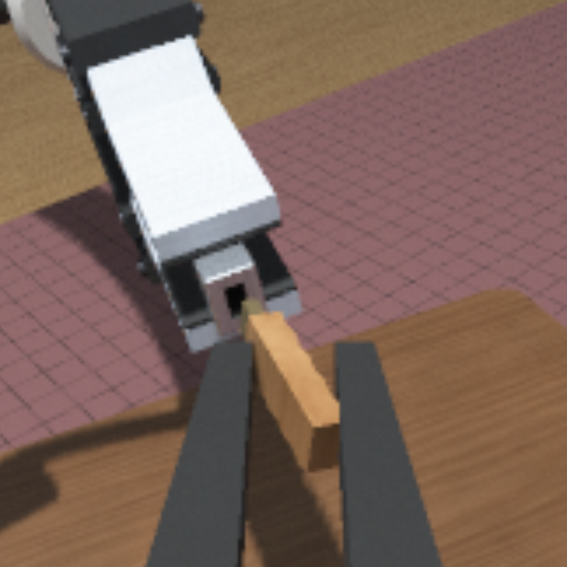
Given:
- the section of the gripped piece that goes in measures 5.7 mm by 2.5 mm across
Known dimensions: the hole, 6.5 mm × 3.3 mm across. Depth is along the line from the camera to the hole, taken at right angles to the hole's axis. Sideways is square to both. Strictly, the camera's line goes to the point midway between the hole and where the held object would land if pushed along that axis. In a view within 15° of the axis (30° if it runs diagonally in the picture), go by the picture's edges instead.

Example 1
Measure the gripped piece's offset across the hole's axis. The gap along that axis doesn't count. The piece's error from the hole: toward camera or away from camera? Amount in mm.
Toward camera, 8.9 mm.
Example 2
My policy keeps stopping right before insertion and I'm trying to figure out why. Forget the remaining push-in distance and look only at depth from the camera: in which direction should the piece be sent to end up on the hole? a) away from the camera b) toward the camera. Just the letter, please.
a
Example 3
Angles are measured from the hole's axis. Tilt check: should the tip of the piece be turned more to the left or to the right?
right
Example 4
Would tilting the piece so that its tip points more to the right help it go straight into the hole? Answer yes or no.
yes
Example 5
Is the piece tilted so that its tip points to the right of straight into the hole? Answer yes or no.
no
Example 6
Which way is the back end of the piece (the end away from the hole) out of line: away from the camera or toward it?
Away from the camera
